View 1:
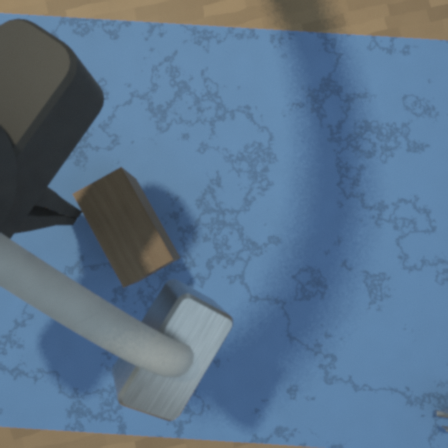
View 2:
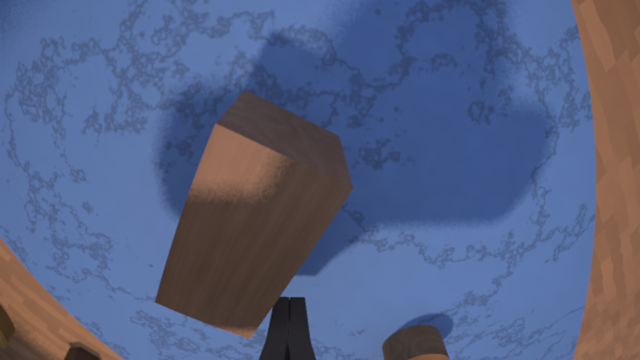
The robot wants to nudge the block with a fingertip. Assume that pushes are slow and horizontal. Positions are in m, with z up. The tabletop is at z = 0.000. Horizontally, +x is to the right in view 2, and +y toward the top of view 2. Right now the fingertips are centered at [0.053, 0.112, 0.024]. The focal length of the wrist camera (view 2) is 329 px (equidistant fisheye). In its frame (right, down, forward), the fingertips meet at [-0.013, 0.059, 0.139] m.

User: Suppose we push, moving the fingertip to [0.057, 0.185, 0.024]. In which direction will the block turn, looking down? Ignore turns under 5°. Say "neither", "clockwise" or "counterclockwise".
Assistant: counterclockwise

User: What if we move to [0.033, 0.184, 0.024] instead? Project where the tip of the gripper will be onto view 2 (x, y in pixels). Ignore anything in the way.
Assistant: [219, 164]

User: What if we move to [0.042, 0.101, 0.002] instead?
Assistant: [271, 294]

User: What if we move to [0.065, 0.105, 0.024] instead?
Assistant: [317, 320]
